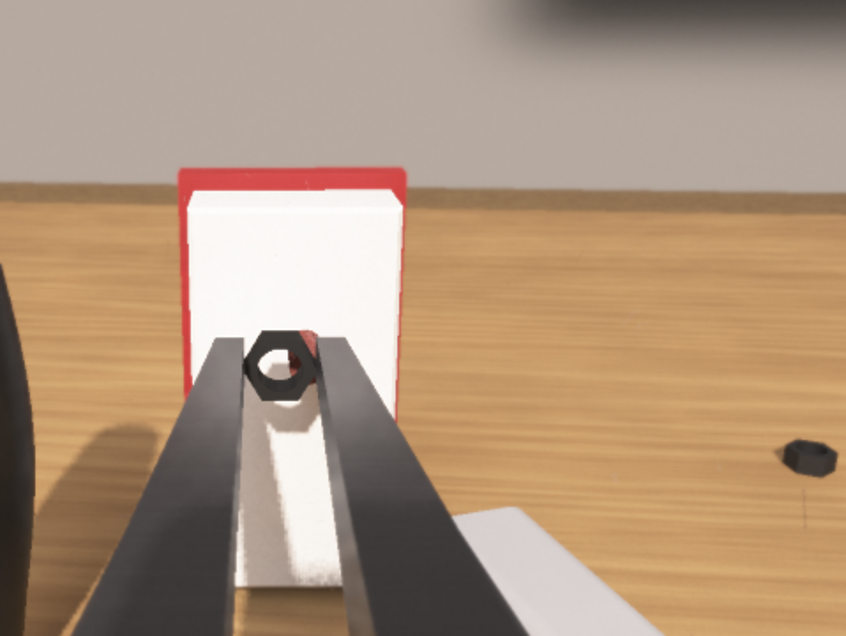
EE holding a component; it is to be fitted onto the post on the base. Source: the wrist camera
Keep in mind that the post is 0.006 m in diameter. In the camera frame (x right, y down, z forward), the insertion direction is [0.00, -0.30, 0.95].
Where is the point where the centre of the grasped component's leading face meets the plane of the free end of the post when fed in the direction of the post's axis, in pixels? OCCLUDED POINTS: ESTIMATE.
(279, 351)
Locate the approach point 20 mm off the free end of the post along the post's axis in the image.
(314, 419)
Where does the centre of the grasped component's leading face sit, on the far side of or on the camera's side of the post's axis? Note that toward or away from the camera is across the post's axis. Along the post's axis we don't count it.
camera's side
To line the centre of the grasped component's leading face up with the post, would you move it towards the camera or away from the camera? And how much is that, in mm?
away, 3.3 mm
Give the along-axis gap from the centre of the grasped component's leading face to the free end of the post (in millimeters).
3.6 mm
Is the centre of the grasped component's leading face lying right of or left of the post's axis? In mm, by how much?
left, 4.2 mm
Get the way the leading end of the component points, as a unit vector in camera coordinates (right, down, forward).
[0.00, -0.30, 0.95]
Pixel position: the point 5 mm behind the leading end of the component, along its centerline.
(280, 370)
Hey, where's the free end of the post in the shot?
(307, 368)
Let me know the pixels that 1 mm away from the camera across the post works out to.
5.9
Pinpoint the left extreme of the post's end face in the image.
(289, 370)
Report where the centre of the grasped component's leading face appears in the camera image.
(279, 359)
